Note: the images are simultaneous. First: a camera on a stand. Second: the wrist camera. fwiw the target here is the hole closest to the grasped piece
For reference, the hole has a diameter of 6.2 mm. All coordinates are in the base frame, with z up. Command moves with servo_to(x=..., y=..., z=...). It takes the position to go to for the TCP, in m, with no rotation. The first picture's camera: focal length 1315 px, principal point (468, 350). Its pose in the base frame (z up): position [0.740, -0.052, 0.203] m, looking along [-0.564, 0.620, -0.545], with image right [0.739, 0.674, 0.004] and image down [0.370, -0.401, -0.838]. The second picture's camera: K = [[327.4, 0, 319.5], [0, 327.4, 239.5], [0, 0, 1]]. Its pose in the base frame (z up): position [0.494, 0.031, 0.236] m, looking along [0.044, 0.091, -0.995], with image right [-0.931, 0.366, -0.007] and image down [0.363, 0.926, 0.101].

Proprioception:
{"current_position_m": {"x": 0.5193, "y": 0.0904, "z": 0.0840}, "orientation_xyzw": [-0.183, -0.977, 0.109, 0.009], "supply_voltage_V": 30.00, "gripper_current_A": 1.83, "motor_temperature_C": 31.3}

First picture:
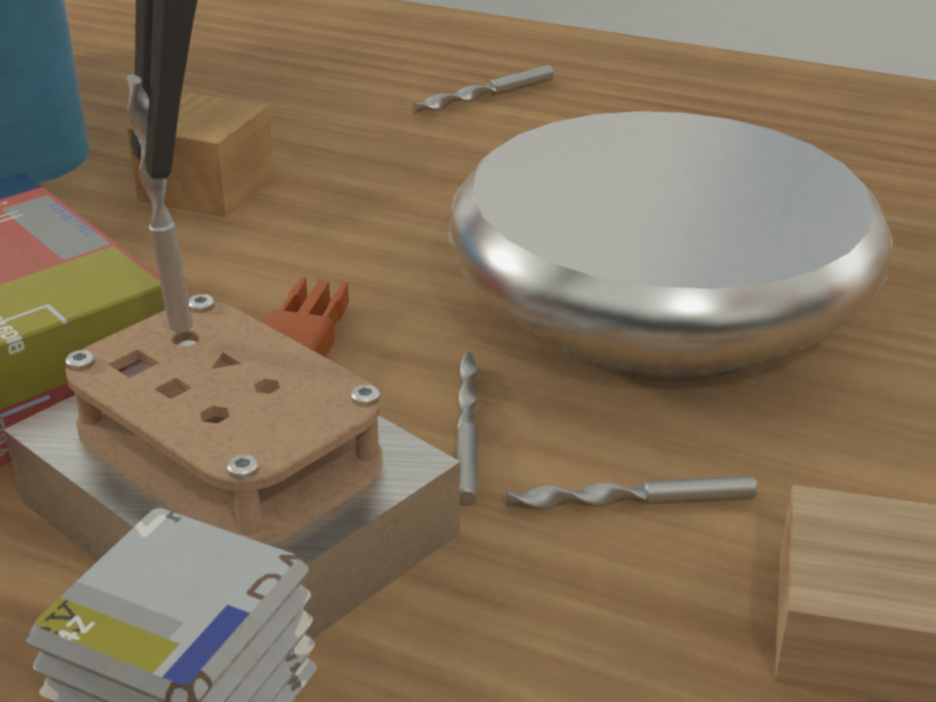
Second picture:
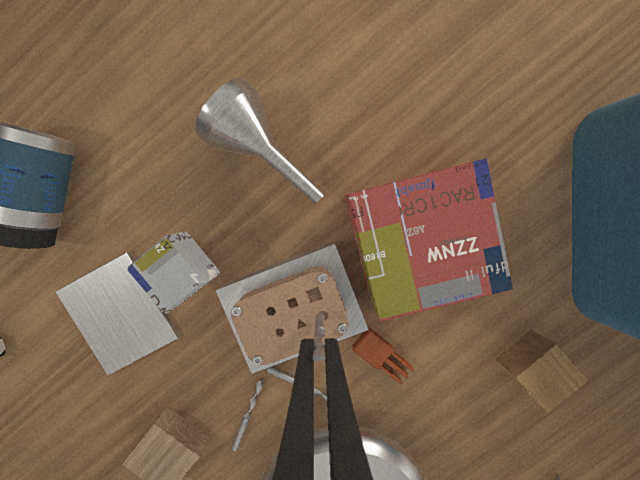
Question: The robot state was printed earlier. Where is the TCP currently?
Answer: {"x": 0.5193, "y": 0.0904, "z": 0.0840}

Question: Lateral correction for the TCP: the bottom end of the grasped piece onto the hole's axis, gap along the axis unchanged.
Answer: servo_to(x=0.5180, y=0.0920, z=0.0840)
